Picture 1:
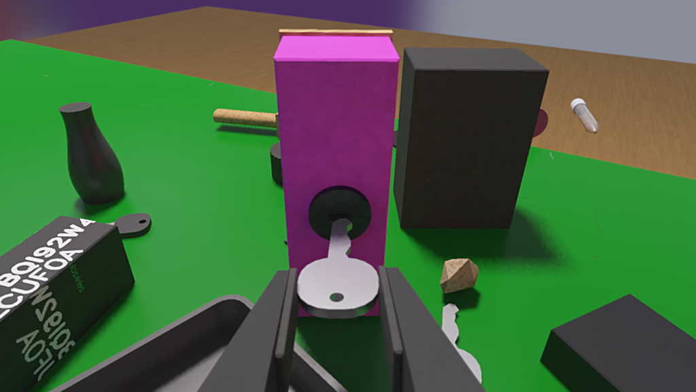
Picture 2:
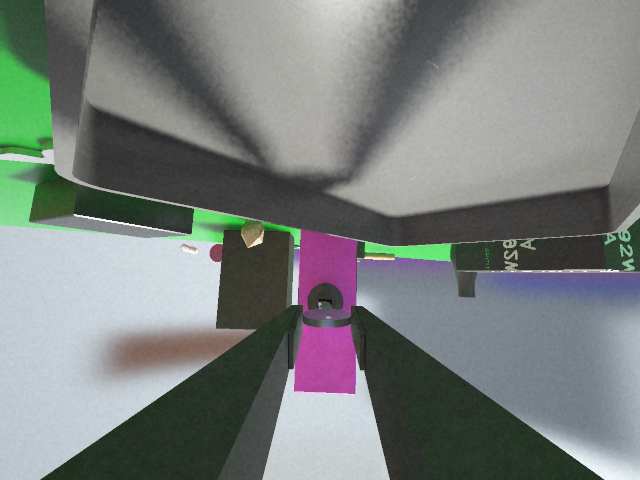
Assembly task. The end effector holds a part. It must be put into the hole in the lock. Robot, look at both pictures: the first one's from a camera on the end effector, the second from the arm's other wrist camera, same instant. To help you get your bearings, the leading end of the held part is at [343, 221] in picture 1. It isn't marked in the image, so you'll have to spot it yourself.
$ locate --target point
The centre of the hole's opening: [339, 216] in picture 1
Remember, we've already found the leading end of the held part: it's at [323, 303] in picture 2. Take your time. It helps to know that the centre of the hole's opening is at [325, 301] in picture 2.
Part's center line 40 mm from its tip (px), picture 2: [327, 319]
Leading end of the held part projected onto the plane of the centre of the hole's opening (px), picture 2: [323, 302]
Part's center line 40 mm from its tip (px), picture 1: [337, 295]
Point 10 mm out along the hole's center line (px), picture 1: [340, 233]
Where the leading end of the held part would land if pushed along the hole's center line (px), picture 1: [343, 215]

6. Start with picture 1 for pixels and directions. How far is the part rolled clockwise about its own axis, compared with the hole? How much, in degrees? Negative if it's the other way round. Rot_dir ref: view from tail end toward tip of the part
-1

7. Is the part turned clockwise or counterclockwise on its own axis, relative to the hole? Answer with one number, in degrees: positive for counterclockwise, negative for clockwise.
1
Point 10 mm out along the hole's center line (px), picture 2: [325, 303]

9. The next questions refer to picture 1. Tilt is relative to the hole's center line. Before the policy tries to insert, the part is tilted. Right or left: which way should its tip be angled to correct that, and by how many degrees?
Left, 4 degrees

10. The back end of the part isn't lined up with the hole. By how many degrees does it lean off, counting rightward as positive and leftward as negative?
-4°

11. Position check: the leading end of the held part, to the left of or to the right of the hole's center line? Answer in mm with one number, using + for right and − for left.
1.3

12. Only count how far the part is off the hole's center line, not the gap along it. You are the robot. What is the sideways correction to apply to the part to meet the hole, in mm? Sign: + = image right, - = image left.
-1.3 mm

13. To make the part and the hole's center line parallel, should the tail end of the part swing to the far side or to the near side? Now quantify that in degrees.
Far side, 4°

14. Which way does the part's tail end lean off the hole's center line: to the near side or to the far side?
Near side

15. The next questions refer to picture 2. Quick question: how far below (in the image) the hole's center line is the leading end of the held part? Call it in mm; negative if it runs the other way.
0.6
